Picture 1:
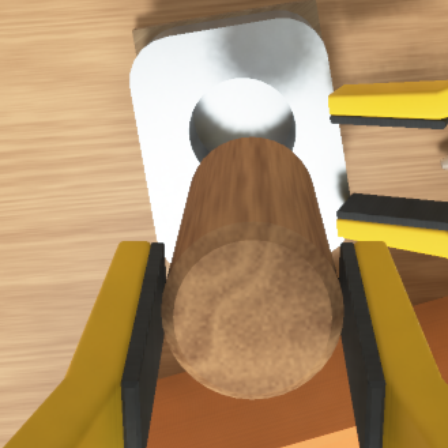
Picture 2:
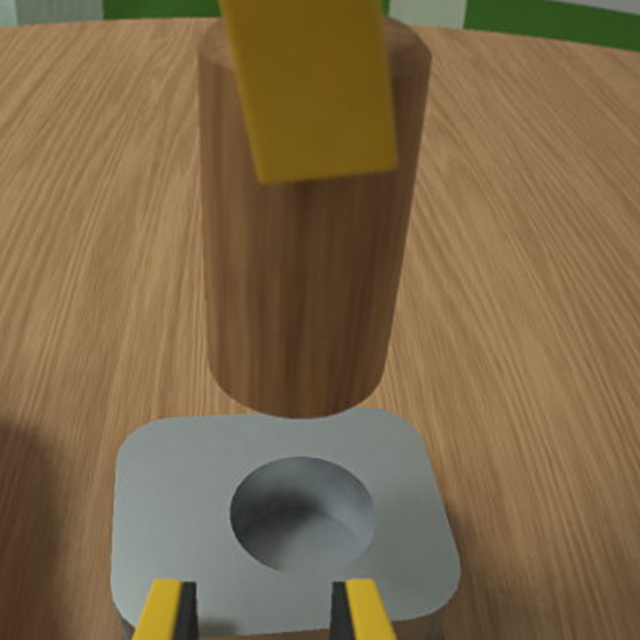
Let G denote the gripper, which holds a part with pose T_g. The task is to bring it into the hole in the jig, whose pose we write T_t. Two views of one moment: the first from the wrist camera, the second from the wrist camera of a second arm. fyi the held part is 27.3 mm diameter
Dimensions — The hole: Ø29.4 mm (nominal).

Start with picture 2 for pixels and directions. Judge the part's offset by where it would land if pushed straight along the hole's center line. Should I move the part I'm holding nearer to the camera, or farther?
I should move it farther.
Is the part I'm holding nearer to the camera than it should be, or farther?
It's nearer than it should be.
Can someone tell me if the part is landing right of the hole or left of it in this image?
It's landing left of it.
